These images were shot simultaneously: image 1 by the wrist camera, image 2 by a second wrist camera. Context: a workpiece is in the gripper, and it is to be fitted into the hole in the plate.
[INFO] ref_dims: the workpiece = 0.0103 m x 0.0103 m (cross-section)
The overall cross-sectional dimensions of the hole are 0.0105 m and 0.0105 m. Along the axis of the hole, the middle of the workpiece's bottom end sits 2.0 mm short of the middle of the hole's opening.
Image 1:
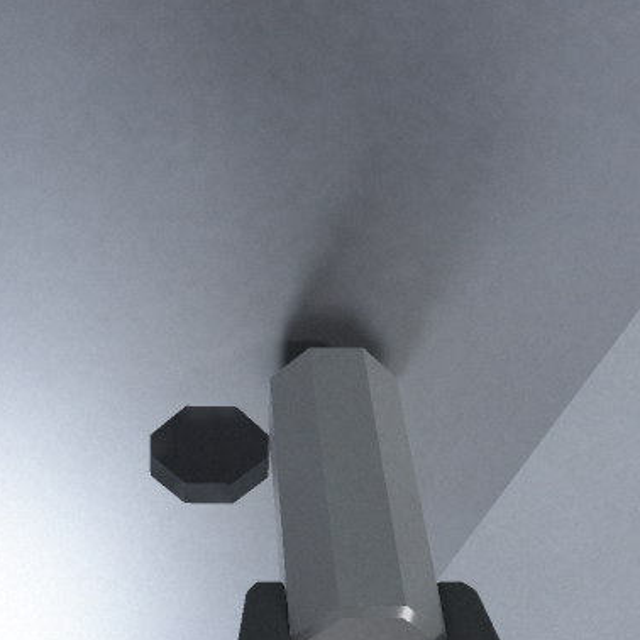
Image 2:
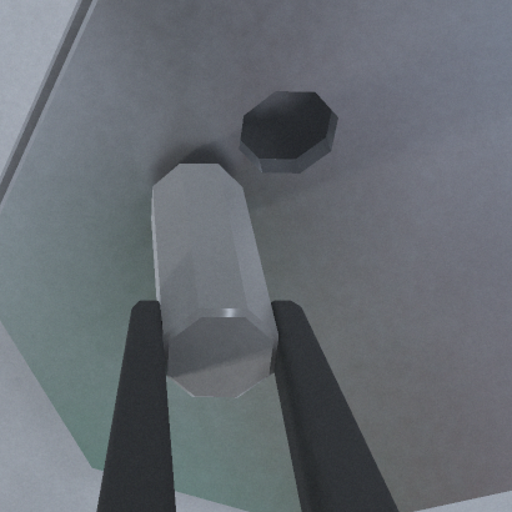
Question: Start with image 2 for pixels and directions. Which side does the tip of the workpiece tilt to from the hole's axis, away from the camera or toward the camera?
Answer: away
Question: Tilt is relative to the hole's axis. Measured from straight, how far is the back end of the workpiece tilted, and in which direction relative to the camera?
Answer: 6°, toward the camera
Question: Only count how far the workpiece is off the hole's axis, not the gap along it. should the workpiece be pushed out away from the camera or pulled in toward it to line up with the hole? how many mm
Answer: pulled in toward the camera, 5 mm
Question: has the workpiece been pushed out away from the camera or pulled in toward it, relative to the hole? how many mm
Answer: pushed out away from the camera, 5 mm
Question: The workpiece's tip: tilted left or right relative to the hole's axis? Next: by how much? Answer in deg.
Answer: 1° left
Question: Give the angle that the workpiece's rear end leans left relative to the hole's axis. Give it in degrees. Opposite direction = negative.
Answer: -1
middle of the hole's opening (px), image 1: (209, 456)
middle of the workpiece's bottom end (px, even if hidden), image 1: (330, 394)
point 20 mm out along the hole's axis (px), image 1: (210, 611)
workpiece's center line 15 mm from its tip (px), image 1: (347, 521)
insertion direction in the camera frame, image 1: [0.00, -0.64, 0.77]
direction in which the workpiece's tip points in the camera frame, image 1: [-0.01, -0.71, 0.71]
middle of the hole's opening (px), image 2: (288, 133)
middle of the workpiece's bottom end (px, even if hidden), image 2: (196, 201)
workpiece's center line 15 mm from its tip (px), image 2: (206, 273)
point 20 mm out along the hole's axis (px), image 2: (321, 242)
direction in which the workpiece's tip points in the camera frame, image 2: [0.01, -0.55, 0.83]
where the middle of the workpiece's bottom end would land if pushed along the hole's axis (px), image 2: (194, 190)
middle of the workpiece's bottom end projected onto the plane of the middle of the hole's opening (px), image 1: (328, 381)
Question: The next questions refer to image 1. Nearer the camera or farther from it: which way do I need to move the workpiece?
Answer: Farther from it.
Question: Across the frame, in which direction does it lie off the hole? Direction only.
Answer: right
